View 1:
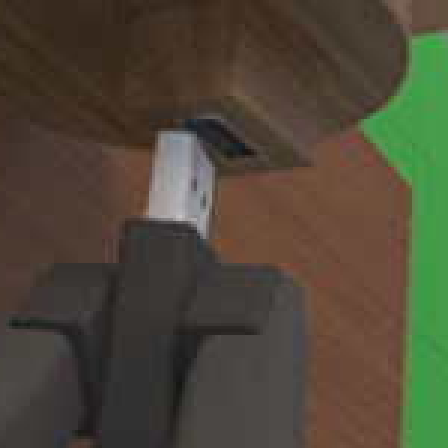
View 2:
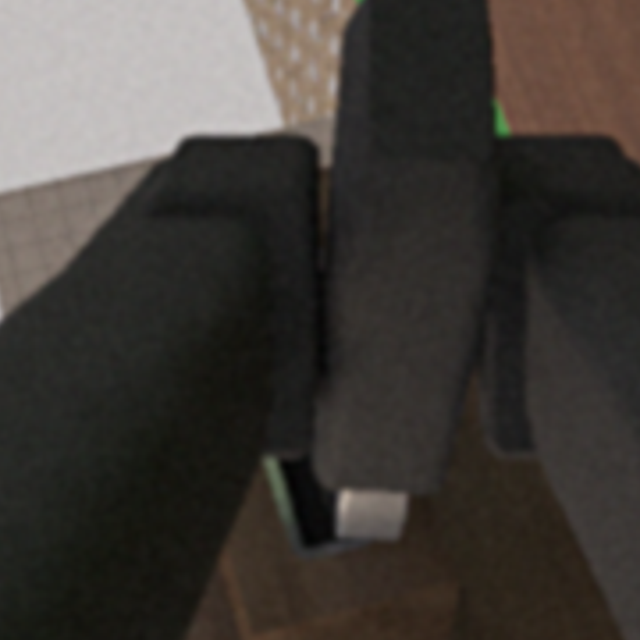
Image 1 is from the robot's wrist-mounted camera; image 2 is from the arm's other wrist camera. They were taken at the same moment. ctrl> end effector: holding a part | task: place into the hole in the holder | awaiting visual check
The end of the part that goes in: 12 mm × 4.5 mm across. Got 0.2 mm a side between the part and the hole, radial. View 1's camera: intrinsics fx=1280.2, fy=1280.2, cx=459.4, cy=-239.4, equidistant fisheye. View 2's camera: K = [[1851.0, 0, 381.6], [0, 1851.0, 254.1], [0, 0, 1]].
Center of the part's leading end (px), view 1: [187, 150]
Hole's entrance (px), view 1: [221, 139]
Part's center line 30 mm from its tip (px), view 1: [155, 384]
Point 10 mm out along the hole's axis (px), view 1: [215, 214]
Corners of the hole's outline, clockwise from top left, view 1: [179, 121], [214, 117], [261, 156], [228, 160]
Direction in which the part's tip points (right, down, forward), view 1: [0.04, -0.77, 0.64]
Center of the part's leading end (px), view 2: [368, 463]
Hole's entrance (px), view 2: [312, 467]
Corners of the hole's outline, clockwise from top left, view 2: [258, 403], [321, 387], [369, 533], [303, 551]
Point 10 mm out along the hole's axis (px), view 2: [312, 404]
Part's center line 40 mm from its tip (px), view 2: [419, 133]
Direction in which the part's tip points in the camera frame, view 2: [-0.07, 0.55, 0.83]
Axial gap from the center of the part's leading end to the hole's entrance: 1.7 mm
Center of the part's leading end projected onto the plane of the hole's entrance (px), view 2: [368, 473]
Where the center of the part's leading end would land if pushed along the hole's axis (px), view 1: [188, 138]

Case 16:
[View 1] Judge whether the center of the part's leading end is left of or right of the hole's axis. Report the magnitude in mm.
Left, 4.1 mm

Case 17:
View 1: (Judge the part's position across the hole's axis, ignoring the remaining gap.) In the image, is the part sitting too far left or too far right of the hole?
Left

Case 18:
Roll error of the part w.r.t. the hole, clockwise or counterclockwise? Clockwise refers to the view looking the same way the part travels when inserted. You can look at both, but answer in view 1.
Clockwise

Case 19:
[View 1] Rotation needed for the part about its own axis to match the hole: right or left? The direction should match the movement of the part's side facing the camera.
Left

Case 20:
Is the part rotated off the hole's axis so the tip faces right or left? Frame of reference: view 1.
Right

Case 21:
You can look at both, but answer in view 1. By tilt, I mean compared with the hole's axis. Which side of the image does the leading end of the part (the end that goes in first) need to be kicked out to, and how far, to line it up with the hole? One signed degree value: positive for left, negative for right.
2°

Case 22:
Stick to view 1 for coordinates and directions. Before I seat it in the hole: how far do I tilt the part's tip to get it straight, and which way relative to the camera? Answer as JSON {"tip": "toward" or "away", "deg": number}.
{"tip": "away", "deg": 2}

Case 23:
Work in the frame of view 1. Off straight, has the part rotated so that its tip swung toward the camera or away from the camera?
Toward the camera
